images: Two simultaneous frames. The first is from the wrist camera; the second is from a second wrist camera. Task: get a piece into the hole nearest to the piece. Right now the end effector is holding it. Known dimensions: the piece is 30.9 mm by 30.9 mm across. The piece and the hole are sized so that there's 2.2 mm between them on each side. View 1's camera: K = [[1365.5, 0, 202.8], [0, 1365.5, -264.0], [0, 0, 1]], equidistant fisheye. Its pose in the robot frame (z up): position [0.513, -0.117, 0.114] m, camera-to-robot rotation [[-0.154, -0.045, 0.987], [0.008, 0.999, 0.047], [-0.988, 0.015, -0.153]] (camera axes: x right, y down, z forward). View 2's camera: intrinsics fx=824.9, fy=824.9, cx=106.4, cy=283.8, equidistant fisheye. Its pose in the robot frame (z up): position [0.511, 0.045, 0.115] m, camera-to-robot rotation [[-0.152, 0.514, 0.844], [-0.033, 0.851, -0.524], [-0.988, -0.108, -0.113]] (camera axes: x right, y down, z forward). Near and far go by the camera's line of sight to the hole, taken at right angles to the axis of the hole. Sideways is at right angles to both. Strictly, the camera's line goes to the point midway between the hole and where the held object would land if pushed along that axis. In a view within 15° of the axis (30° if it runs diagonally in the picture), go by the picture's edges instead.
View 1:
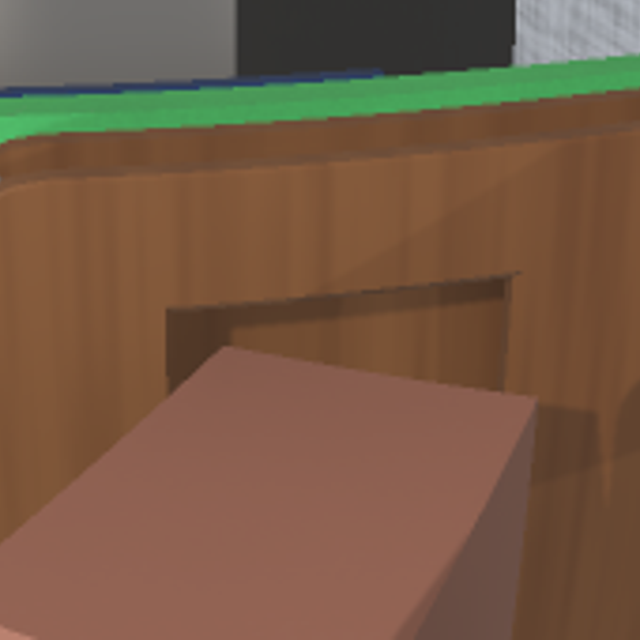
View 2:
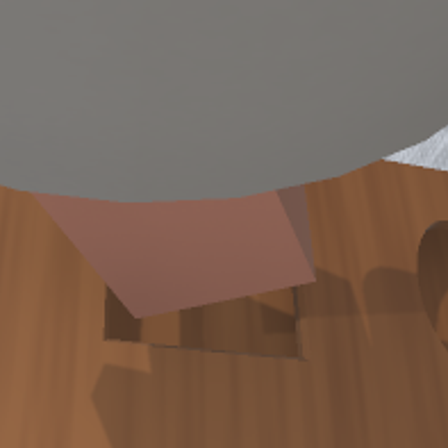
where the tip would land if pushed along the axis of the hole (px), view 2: (205, 261)
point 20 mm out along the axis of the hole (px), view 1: (399, 553)
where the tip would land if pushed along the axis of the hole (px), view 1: (342, 448)

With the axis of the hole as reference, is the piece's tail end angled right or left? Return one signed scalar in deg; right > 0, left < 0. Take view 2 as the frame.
-32

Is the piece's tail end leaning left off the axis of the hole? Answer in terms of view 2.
yes
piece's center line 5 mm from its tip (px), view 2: (211, 210)
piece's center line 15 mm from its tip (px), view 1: (314, 586)
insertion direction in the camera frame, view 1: [-0.15, -0.05, 0.99]
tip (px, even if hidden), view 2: (221, 227)

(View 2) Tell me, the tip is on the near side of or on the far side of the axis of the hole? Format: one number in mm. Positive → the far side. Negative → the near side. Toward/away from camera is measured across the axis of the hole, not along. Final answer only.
-0.3
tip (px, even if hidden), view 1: (370, 505)
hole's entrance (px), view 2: (207, 261)
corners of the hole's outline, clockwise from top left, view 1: (175, 316), (516, 280), (493, 550), (180, 592)
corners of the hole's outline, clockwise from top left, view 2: (115, 174), (288, 197), (305, 355), (109, 336)
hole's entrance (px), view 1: (346, 446)
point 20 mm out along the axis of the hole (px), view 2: (237, 195)
